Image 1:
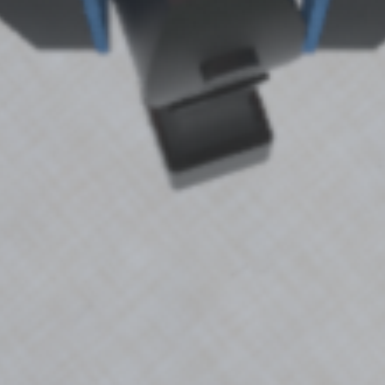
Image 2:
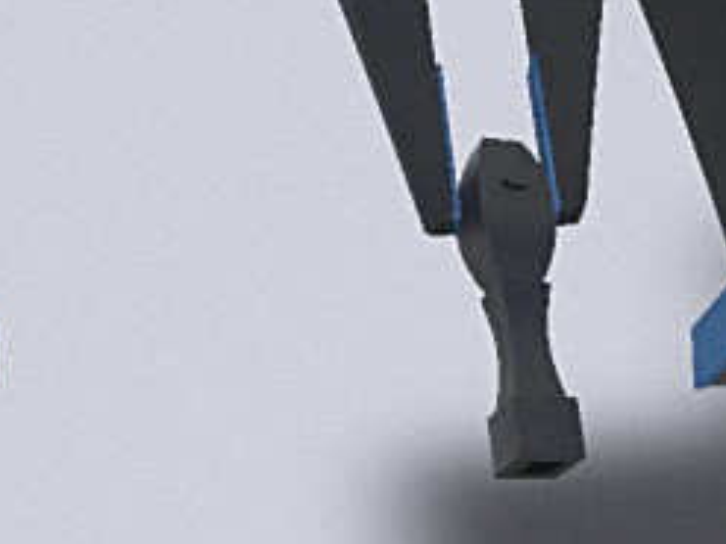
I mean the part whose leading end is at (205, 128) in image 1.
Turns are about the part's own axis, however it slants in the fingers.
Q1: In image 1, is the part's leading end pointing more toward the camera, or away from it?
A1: Away
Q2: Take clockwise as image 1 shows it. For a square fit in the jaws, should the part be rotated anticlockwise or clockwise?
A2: Clockwise
